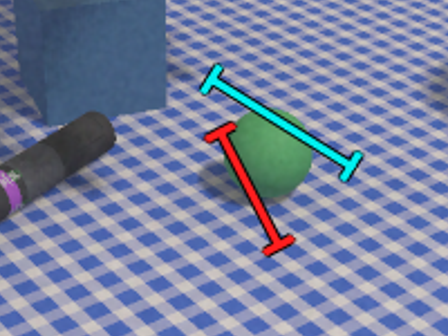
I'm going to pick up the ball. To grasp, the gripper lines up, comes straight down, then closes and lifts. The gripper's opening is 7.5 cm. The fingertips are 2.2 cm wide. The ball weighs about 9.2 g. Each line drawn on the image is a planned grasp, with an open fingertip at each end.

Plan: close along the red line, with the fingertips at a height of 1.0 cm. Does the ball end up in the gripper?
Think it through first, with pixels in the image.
Open fingertips: [220, 132] and [278, 245]
Way in: clear.
The fingers overlap it by 2.1 cm from their tips.
Width at the pads: 3.0 cm
Once gripped, the pads press on it head-on.
Weight: about 9.2 g
Center of mass: [268, 153], 0.8 cm horizontally from the middle of where it's gripped
The pads can hold that.
Answer: Yes
